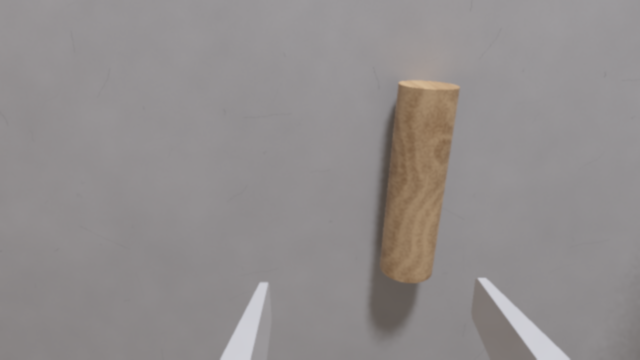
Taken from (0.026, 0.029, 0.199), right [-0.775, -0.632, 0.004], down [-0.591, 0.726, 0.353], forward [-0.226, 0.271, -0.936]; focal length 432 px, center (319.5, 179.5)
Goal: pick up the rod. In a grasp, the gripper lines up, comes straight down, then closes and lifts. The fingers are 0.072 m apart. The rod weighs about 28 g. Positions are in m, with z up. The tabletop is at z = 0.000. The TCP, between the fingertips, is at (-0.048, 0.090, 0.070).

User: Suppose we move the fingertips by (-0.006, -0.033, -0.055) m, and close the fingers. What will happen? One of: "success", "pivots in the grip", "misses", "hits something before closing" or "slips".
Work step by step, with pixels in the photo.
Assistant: Open fingertips: (335, 186) and (493, 182)
Their height above the table: 0.015 m
Way in: clear.
The fingers overlap it by 0.011 m from their tips.
Width at the pads: 0.025 m
Once gripped, the pads press on it about 10° from head-on.
Weight: about 28 g
Center of mass: (416, 183), 0.001 m horizontally from the middle of where it's gripped
The pads can hold that.
Answer: success

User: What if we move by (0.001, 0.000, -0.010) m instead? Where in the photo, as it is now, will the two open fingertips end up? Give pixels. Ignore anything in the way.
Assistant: (270, 282) and (462, 278)

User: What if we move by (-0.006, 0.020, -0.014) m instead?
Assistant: (256, 320) and (435, 316)

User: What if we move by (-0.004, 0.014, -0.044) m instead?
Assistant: (268, 266) and (424, 262)

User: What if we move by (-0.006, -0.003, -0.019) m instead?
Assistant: (291, 273) and (472, 270)

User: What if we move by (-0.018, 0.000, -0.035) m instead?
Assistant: (312, 273) and (475, 270)

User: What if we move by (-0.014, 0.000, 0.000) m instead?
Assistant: (300, 319) and (499, 315)
